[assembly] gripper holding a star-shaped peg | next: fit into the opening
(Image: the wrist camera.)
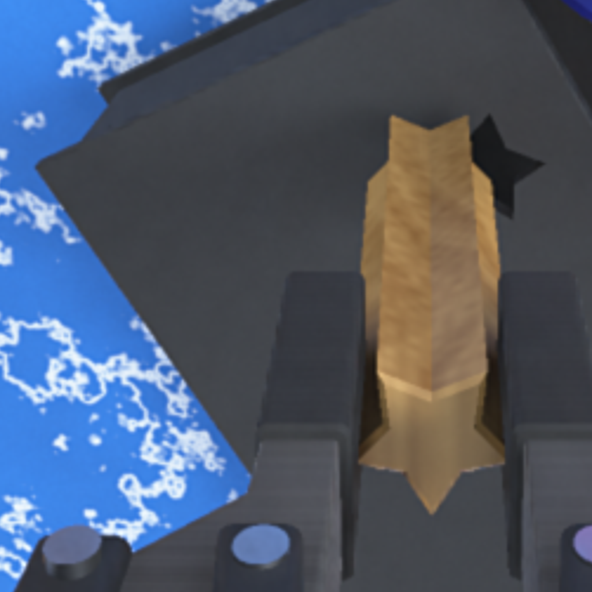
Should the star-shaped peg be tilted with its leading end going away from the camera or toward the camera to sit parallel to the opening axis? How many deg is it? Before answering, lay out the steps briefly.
If it were straight, the star-shaped peg would be seen about 32° from end-on
It's seen about 25° from end-on
Its rear end leans 32 - 25 = 7° toward the camera, so its leading end points away from the camera
So: Toward, 7°
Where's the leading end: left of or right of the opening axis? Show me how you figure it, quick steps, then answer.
Leading end at [429, 161], opening at [482, 169]
Gap along the axis ≈ 4.4 mm
Pushed straight in, it lands at [434, 146]
Its miss has a component of 52.4 px left
Scale that way ≈ 6.77 px/mm
Offset = 52.4 / 6.77 = 7.7 mm
So: Left
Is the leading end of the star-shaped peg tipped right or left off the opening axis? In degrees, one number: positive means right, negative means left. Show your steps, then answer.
Leading end at [429, 161]
50 mm back along its center line: [431, 356]
If it were straight, that would be at [357, 390]
The difference has a component of 61.9 px right
At about 8.97 px/mm, that's 61.9 / 8.97 = 6.9 mm
Its rear end leans asin(6.9 / 50) = 8° that way, so its leading end points left
So: -8
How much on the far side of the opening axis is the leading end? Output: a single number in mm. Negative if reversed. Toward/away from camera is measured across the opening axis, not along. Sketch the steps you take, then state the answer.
Leading end at [429, 161], opening at [482, 169]
Gap along the axis ≈ 4.4 mm
Pushed straight in, it lands at [434, 146]
Its miss has a component of 9.1 px toward the camera
Scale that way ≈ 5.82 px/mm
Offset = 9.1 / 5.82 = 1.6 mm
So: -1.6
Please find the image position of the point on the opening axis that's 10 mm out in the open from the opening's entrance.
[473, 206]
